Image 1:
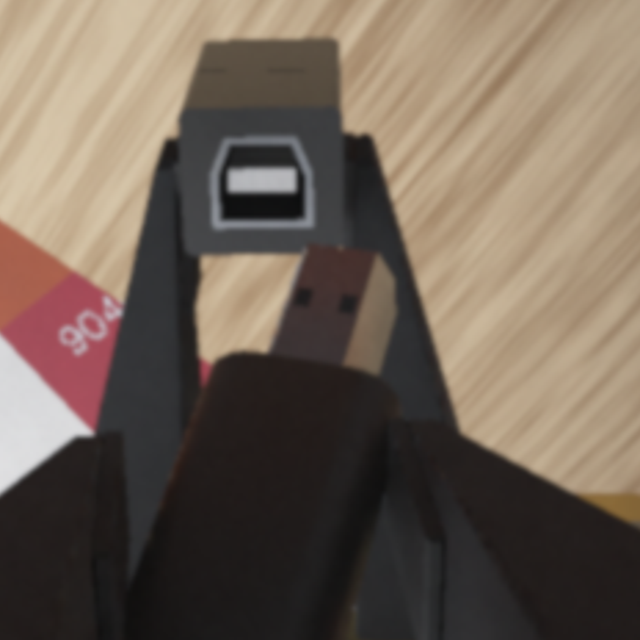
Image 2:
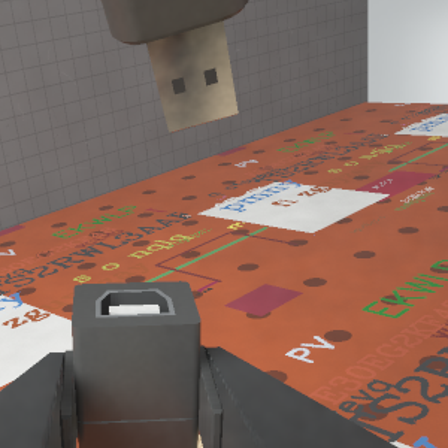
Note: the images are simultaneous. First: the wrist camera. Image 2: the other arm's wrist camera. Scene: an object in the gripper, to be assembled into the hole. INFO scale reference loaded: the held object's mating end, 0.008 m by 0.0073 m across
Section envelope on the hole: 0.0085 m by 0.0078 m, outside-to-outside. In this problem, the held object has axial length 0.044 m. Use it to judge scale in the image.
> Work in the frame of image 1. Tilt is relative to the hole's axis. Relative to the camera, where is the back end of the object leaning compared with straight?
Away from the camera
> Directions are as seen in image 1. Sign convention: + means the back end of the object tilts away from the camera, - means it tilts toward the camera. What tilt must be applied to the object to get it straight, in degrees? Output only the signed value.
-28
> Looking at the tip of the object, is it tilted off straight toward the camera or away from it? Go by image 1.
Toward
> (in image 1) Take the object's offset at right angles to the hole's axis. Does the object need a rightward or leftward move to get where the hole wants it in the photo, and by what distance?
Leftward, 7.9 mm
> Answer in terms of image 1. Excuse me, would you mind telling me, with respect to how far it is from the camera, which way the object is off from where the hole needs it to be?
Too near the camera
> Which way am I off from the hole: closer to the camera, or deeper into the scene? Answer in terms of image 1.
Closer to the camera.
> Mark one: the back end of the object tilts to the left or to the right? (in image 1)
left
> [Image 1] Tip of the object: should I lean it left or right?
Left.
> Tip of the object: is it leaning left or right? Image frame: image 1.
Right.
